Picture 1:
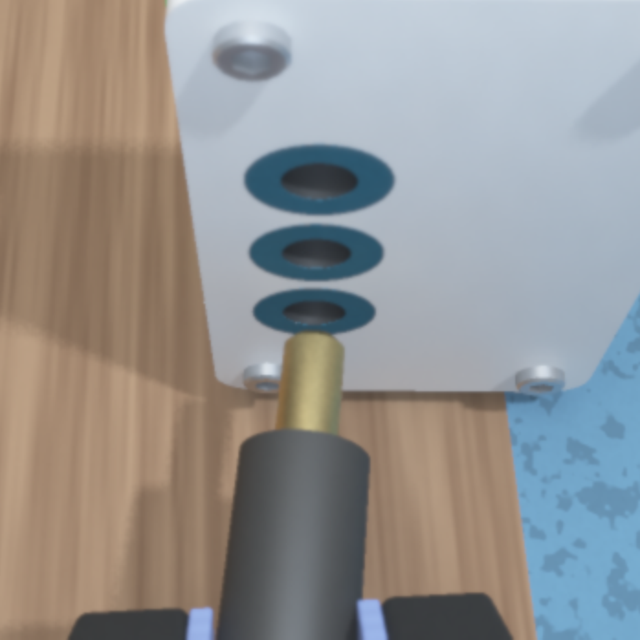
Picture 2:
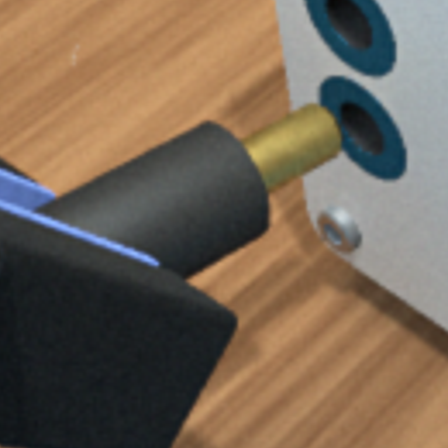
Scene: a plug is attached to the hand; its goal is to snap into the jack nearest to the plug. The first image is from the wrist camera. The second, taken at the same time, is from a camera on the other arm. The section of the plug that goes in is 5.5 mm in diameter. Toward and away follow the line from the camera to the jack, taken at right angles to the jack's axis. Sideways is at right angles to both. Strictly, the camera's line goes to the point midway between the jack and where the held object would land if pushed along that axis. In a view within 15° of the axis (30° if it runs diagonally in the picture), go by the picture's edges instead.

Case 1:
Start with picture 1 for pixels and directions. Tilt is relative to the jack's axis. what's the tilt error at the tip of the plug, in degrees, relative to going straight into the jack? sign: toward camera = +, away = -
-6°

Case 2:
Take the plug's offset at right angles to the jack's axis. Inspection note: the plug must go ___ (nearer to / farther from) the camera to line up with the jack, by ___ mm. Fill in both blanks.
Farther from, 3.2 mm

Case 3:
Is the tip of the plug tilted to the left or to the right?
The tip is tilted to the right.

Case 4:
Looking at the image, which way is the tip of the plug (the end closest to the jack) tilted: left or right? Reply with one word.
right
